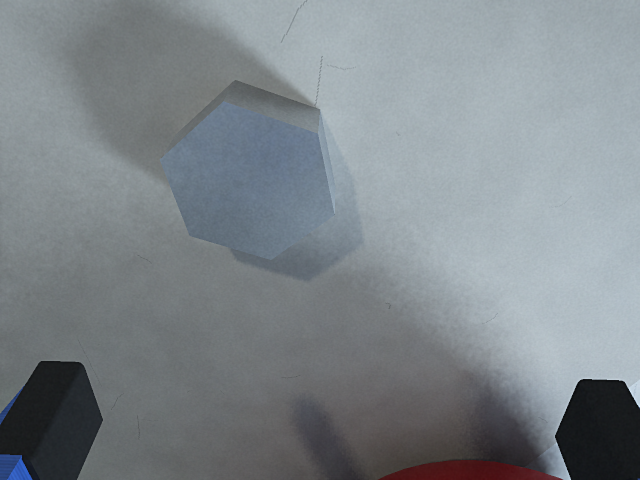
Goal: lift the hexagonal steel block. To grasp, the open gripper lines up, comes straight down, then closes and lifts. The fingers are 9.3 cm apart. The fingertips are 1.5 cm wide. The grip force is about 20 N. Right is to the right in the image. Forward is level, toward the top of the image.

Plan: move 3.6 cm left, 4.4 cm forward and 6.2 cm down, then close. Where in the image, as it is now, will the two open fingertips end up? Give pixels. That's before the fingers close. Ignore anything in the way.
(6, 74) and (376, 82)

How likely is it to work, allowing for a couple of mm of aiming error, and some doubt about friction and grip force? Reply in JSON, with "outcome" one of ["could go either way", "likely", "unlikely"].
{"outcome": "unlikely"}
